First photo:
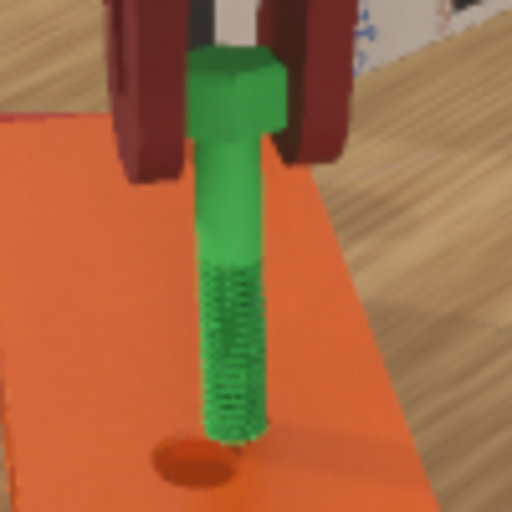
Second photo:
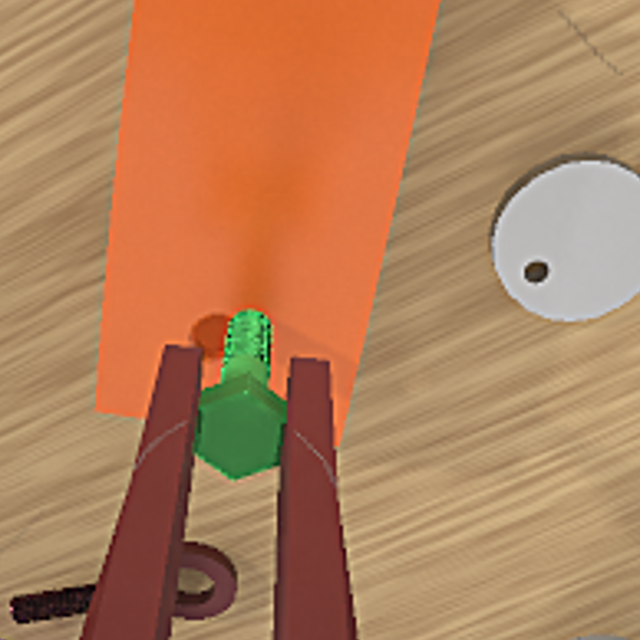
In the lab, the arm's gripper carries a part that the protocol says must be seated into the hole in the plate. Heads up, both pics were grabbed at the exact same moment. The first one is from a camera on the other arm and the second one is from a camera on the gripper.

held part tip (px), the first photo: (235, 429)
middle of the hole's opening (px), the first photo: (197, 458)
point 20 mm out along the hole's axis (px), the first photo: (200, 273)
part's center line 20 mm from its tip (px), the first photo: (229, 223)
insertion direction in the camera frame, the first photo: [0.05, 0.79, 0.61]
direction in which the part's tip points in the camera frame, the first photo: [0.08, 0.89, 0.44]
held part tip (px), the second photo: (250, 329)
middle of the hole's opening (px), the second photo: (219, 339)
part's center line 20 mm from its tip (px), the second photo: (244, 386)
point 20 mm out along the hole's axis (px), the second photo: (207, 426)
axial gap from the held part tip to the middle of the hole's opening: 1 mm
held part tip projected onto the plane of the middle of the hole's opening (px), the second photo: (250, 326)
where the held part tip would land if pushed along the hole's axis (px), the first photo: (235, 435)

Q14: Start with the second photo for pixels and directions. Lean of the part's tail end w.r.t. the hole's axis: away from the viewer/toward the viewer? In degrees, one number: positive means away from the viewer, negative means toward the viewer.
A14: -12

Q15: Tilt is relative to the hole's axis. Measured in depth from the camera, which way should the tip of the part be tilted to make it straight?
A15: Toward the camera

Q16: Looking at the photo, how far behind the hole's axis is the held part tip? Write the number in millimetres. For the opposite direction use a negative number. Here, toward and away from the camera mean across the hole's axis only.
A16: -3

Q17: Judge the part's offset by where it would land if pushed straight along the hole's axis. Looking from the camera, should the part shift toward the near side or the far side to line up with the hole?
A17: Far side

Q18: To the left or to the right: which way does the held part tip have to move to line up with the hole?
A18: left

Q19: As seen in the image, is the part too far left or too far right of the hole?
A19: Too far right

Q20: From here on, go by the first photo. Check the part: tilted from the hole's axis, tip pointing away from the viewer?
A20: no

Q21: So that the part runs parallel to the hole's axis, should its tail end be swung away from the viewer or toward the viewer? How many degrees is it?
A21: 11 deg toward
